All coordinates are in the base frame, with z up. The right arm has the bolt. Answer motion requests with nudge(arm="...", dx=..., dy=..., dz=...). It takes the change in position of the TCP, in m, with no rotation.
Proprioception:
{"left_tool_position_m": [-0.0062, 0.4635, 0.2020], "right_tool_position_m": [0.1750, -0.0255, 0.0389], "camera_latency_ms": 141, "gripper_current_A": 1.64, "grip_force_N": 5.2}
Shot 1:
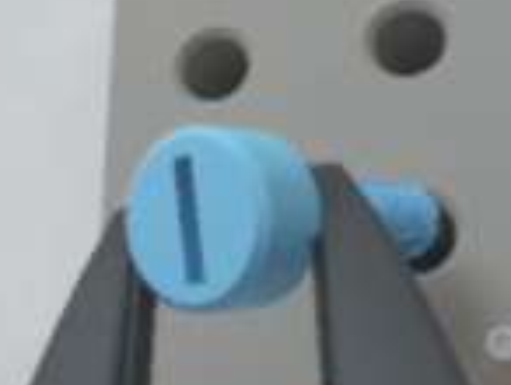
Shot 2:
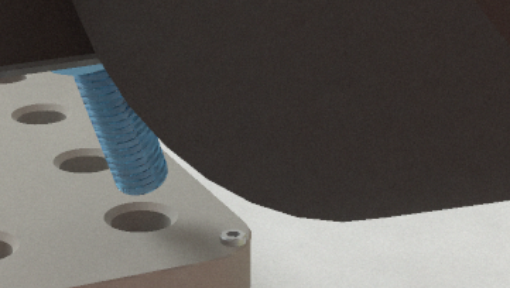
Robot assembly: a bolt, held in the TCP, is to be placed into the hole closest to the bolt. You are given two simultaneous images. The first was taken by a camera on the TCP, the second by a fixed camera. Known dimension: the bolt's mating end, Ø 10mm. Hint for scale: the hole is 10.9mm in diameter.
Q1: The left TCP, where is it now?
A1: [-0.0062, 0.4635, 0.2020]
